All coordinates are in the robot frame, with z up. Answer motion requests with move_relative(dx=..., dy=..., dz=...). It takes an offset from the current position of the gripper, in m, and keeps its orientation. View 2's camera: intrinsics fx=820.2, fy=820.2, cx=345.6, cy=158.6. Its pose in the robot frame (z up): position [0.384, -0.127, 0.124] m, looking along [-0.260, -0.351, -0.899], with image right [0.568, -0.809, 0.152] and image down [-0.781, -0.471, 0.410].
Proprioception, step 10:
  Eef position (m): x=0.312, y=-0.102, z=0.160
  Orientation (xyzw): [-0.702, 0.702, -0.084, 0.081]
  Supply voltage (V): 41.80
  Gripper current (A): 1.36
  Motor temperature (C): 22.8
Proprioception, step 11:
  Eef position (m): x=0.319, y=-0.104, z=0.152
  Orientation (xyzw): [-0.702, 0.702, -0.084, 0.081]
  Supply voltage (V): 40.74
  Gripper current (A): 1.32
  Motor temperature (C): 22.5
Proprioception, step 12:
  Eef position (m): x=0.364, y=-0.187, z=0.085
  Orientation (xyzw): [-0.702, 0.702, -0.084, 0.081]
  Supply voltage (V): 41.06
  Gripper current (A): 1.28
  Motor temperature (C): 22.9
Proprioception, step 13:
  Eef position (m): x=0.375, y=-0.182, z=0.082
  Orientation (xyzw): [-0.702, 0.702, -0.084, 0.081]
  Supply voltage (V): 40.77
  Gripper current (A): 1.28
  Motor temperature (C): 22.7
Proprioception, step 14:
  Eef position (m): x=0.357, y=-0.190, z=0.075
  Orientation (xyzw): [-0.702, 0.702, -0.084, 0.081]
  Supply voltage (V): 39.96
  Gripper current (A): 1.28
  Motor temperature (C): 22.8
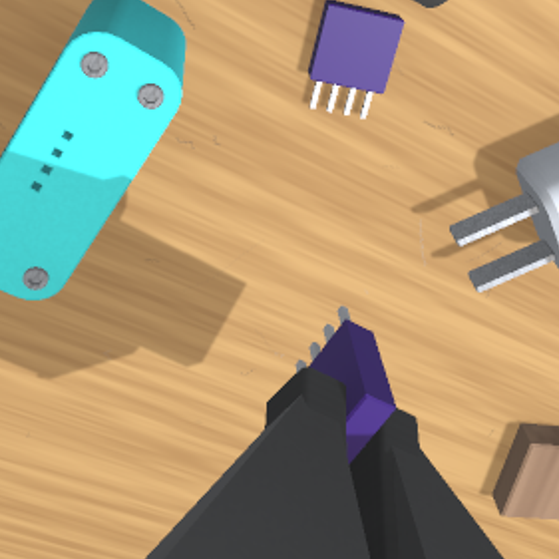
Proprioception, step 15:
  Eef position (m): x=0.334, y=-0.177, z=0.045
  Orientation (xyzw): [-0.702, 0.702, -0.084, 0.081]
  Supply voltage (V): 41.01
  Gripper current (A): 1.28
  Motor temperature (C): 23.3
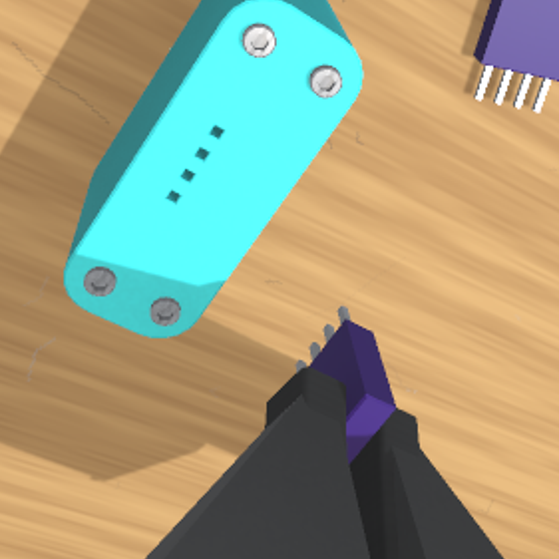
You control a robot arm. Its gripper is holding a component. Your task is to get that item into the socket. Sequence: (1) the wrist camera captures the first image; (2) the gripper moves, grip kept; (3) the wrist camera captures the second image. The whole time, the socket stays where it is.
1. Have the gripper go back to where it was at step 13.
move_relative(dx=0.041, dy=-0.005, dz=0.037)

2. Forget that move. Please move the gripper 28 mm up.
move_relative(dx=0.000, dy=0.000, dz=0.028)
